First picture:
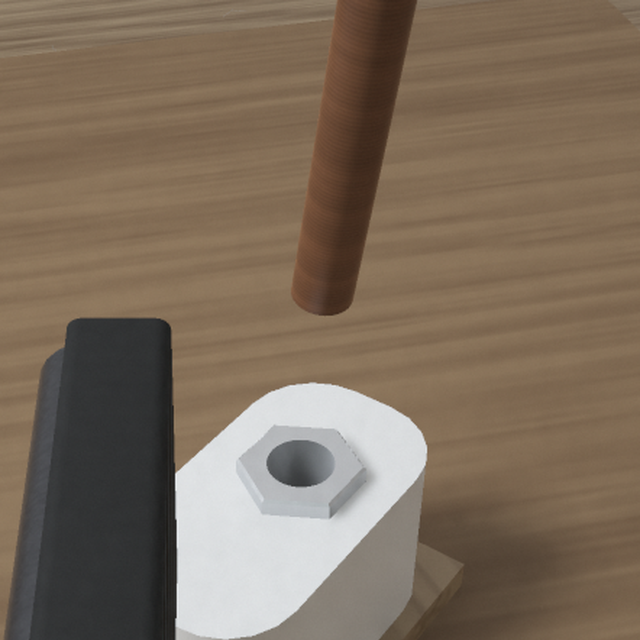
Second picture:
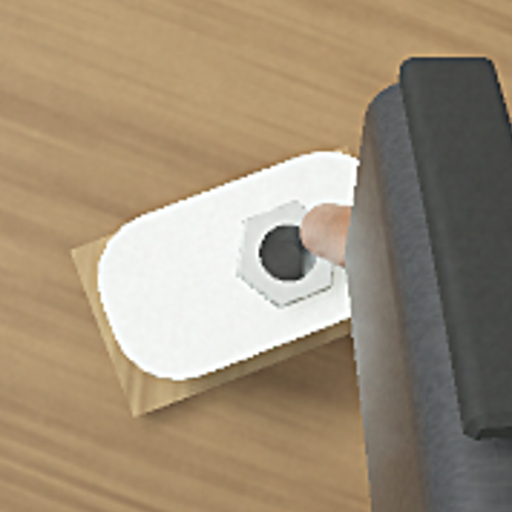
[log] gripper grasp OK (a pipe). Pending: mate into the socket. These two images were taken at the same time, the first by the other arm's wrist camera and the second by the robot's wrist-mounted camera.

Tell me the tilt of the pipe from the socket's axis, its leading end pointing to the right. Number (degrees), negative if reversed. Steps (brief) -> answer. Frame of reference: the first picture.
Leading end at x=322, y=293
30 mm back along its center line: x=358, y=98
If it were straight, that would be at x=328, y=77
The difference has a component of 30.4 px to the right
At about 8.97 px/mm, that's 30.4 / 8.97 = 3.4 mm
Its upper end leans asin(3.4 / 30) = 7° that way, so its leading end points to the left
Answer: -7
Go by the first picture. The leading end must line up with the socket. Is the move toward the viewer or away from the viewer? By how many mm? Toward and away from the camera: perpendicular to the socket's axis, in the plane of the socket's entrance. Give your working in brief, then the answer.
Leading end at x=322, y=293, socket at x=300, y=463
Gap along the axis ≈ 28.9 mm
Pushed straight in, it lands at x=317, y=455
Its miss has a component of 7.6 px away from the viewer
Scale that way ≈ 4.77 px/mm
Offset = 7.6 / 4.77 = 1.6 mm
Answer: 1.6 mm toward
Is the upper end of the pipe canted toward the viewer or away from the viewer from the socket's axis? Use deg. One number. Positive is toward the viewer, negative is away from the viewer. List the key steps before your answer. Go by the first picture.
If it were straight, the pipe would be seen about 54° from end-on
It's seen about 47° from end-on
Its upper end leans 54 - 47 = 7° toward the viewer, so its leading end points away from the viewer
Answer: 7
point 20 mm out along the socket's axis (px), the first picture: x=302, y=354
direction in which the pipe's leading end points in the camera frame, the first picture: [-0.06, 0.63, 0.77]
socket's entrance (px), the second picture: x=288, y=253
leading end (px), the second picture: x=327, y=230
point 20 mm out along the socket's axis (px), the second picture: x=301, y=237
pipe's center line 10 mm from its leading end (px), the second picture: x=338, y=233
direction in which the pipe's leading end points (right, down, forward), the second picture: [-0.03, 0.01, 1.00]
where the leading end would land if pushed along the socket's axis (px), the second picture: x=305, y=253
